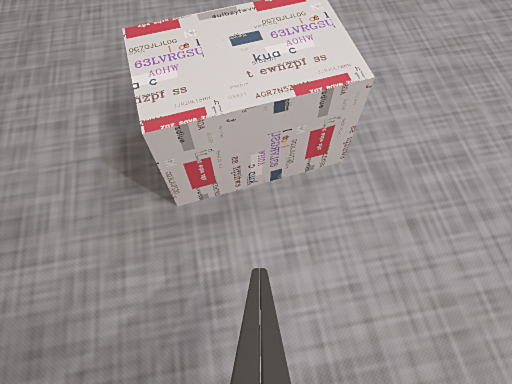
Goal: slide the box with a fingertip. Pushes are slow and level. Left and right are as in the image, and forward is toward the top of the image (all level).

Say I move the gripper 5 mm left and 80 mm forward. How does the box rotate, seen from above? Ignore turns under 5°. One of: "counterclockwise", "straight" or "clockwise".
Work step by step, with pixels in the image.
The push goes from (259, 273) to (246, 98).
In the image, it goes mostly up.
The center of mass is at (245, 102). Projected to the push's height, it's at (243, 77).
The push's line passes through the center of mass.
Pushing up, through the center of mass, slides it with almost no turn.
Answer: straight

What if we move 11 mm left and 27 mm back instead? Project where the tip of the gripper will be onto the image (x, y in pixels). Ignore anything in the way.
(223, 358)

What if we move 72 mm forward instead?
(258, 110)

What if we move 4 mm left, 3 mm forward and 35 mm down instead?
(250, 287)

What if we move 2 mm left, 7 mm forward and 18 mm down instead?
(254, 267)

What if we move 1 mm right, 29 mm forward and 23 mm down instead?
(261, 222)

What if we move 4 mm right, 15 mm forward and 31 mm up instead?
(271, 196)

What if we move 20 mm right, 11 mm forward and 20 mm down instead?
(307, 259)
